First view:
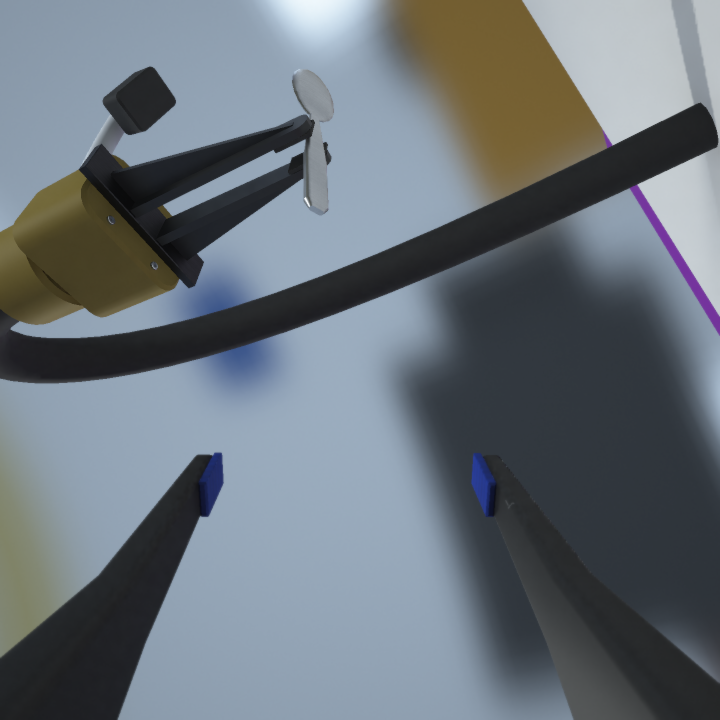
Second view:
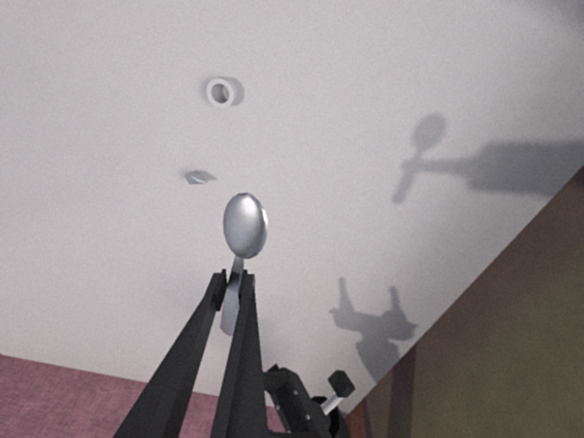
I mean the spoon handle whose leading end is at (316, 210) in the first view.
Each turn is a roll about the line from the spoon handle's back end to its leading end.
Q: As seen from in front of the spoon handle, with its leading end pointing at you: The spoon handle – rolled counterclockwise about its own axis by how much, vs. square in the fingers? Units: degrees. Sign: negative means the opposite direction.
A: 24
